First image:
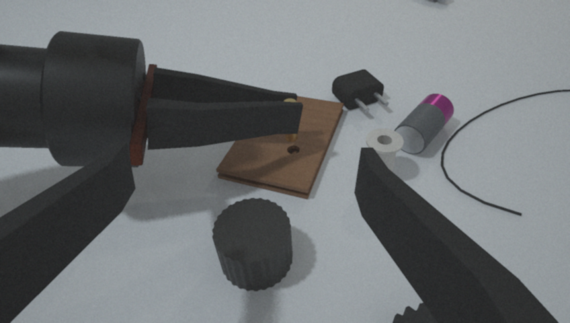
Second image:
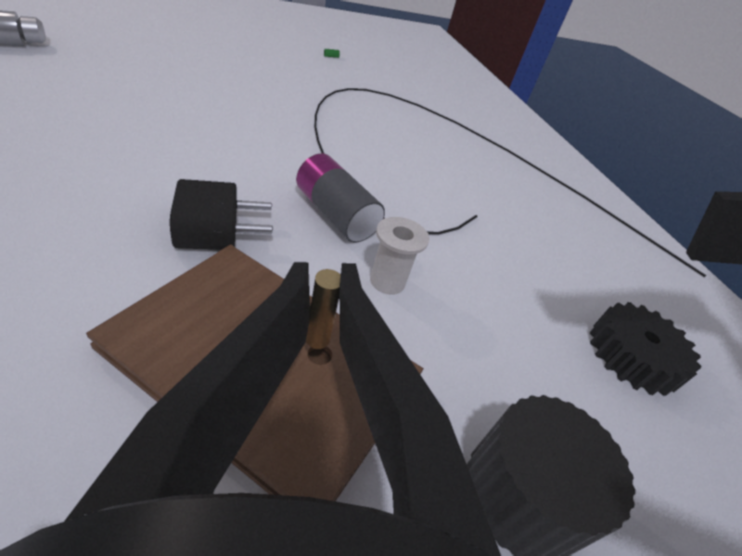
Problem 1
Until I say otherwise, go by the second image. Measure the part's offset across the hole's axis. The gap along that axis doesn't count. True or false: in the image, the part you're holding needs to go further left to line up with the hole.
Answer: False

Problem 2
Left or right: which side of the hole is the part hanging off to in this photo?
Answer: left

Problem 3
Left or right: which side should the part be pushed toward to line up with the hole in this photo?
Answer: right

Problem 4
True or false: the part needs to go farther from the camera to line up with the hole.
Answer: True

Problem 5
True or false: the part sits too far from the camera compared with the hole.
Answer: False

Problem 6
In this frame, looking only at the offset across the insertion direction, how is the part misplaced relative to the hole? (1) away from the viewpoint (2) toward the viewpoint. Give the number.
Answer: 2
